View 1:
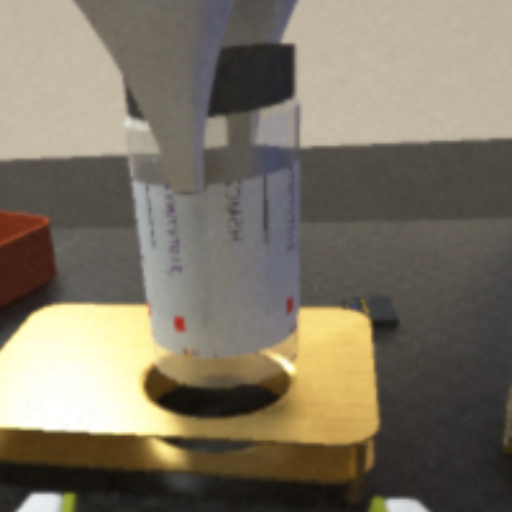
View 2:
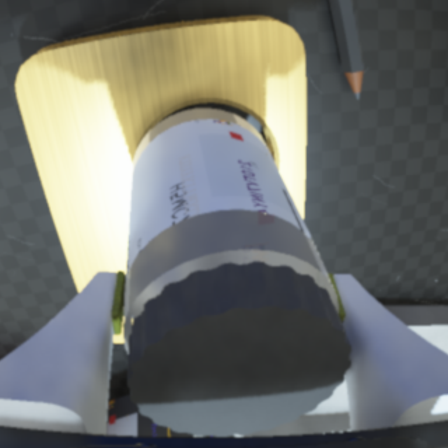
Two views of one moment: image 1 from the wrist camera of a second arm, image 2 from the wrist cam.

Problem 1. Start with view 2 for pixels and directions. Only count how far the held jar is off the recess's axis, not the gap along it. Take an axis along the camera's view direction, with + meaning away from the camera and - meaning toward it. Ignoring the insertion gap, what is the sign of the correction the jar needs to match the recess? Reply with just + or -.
+

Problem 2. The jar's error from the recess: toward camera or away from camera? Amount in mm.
Toward camera, 3.4 mm.

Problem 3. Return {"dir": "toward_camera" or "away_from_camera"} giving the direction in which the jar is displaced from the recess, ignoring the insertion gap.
{"dir": "toward_camera"}

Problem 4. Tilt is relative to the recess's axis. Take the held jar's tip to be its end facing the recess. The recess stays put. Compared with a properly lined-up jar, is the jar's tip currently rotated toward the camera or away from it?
The tip is rotated 2.6° toward the camera.

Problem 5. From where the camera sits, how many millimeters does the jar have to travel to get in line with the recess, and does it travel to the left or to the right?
2.5 mm, to the right

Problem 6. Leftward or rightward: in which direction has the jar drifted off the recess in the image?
Leftward

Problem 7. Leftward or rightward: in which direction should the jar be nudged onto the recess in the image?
Rightward
